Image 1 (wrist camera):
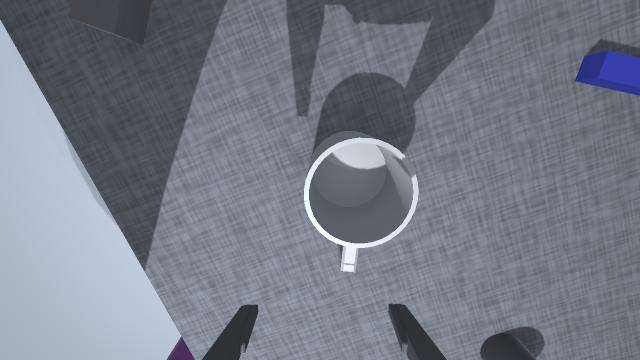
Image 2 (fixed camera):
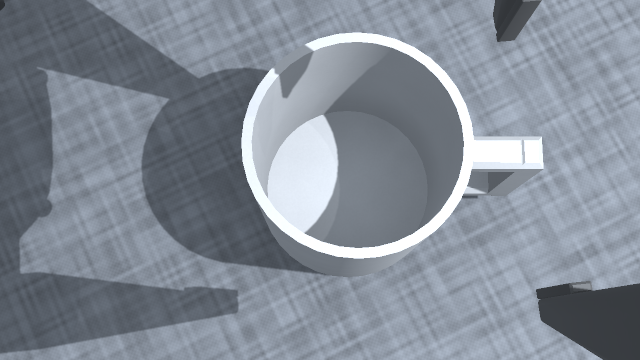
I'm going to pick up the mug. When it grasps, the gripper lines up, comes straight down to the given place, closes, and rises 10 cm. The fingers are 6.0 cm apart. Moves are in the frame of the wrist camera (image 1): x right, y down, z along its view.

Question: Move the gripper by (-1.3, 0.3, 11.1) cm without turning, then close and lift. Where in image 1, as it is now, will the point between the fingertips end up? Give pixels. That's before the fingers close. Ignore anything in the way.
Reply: (307, 252)

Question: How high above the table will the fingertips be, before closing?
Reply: 5.4 cm

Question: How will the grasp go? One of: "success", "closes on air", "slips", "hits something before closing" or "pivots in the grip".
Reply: hits something before closing
